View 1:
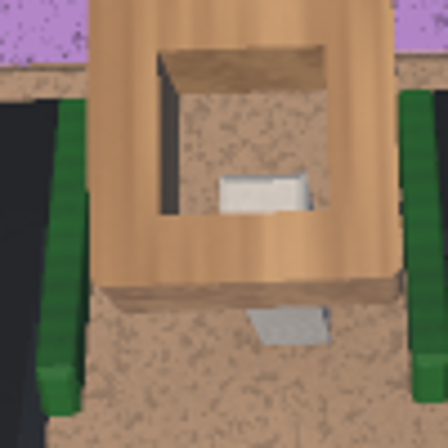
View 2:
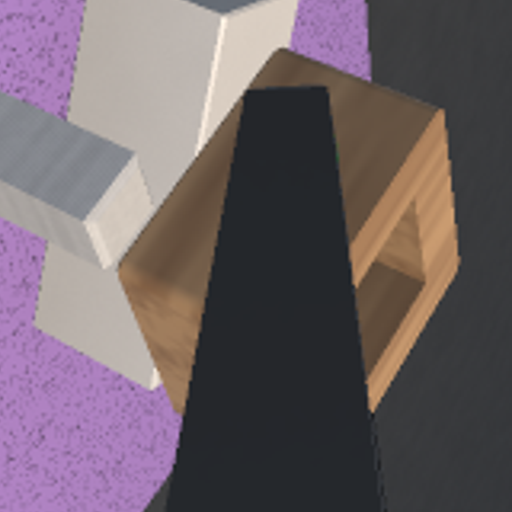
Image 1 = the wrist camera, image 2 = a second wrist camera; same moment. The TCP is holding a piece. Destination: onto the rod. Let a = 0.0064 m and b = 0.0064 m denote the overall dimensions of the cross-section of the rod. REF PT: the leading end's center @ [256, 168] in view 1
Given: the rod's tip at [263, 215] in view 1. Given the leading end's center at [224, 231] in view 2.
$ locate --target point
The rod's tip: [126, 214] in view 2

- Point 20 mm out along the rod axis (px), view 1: [243, 158]
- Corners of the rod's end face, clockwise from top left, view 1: [226, 181], [297, 179], [299, 249], [227, 251]
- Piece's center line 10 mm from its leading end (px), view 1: [245, 137]
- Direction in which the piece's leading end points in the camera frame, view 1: [-0.01, 0.22, 0.98]
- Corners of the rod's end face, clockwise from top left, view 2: [139, 166], [153, 207], [113, 262], [96, 222]
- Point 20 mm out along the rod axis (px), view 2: [375, 335]
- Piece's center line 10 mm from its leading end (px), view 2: [351, 291]
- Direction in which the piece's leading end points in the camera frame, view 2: [-0.81, -0.31, 0.49]
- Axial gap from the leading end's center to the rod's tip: 7.0 mm
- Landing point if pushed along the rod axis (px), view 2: [142, 193]
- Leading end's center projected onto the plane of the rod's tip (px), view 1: [263, 187]
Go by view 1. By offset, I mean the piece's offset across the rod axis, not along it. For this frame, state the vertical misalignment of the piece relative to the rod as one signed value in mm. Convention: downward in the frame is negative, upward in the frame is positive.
+2.1 mm
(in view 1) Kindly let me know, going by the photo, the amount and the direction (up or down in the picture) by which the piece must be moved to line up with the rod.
Down, 2.1 mm
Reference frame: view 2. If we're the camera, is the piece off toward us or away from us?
away from us
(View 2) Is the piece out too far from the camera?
Yes
